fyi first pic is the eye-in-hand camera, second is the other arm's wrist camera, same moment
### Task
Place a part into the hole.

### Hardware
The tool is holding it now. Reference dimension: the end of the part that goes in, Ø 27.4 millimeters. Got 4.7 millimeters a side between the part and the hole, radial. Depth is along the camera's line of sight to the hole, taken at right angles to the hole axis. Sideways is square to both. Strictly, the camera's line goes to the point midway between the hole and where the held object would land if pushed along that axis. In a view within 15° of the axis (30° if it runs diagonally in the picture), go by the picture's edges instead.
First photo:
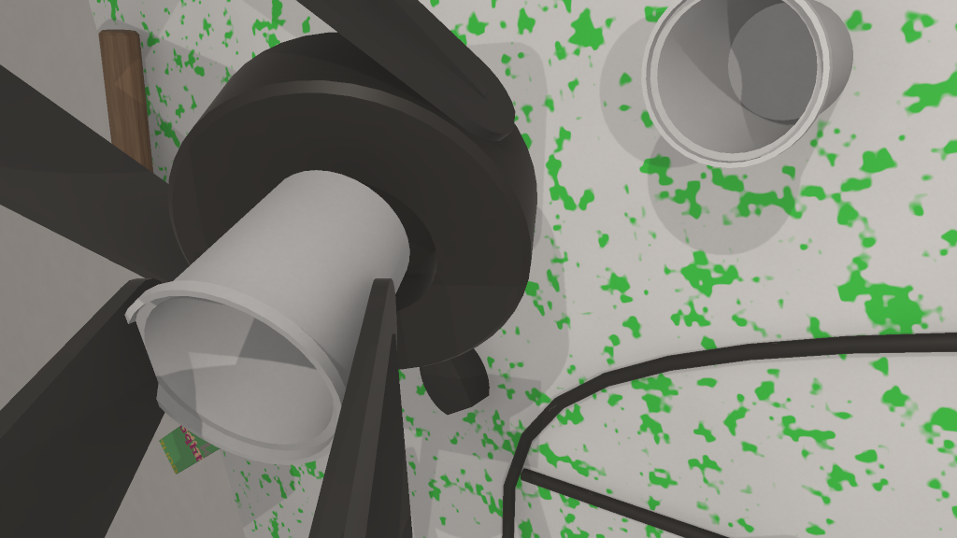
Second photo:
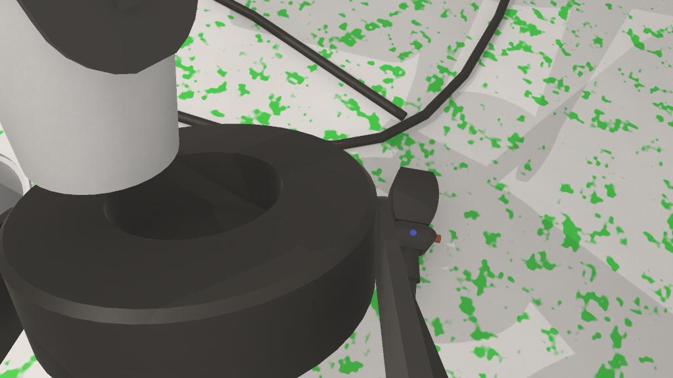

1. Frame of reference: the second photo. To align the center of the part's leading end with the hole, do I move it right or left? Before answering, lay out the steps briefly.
Leading end at (103, 148), hole at (195, 189)
Gap along the axis ≈ 13.7 mm
Pushed straight in, it lands at (118, 211)
Its miss has a component of 79.6 px left
Scale that way ≈ 5.12 px/mm
Offset = 79.6 / 5.12 = 15.5 mm
Final answer: Right
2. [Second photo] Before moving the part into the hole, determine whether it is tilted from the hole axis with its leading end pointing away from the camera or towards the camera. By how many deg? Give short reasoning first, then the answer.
If it were straight, the part would be seen about 67° from end-on
It's seen about 58° from end-on
Its back end leans 67 - 58 = 9° towards the camera, so its leading end points away from the camera
Final answer: 9° away
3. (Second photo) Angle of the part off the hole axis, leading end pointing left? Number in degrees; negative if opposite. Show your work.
Leading end at (103, 148)
10 mm back along its center line: (91, 101)
If it were straight, that would be at (90, 97)
The difference has a component of 1.6 px right
At about 6.14 px/mm, that's 1.6 / 6.14 = 0.3 mm
Its back end leans asin(0.3 / 10) = 2° that way, so its leading end points left
Final answer: 2
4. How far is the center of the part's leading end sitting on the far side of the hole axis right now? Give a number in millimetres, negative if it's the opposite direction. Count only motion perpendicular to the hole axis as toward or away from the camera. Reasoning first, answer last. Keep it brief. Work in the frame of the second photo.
The second photo: leading end at (103, 148), hole at (195, 189)
The first photo: leading end at (337, 236), hole at (349, 252)
Let g be the gap along the axis, d the offset away from the second photo's camera, and s the offset to the right in the second photo
s ≈ -15.5 mm
In the second photo it looks 10.2 mm out along the axis: 0.88 g + 0.47 d + 0.04 s = 10.2
In the first photo it looks -2.8 mm across the axis (right is positive): 1.0 d + 0.01 s = -2.8
Solving: g = 13.7 mm, d = -2.6 mm
Final answer: -2.6
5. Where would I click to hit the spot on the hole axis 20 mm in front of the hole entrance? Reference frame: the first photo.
(323, 320)
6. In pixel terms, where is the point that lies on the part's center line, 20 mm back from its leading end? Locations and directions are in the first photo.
(286, 308)
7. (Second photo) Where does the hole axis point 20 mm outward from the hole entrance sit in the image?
(180, 100)
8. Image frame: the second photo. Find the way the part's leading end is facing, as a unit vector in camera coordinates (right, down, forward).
[-0.07, 0.79, 0.61]
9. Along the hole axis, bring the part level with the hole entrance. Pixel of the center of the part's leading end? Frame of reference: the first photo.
(356, 192)
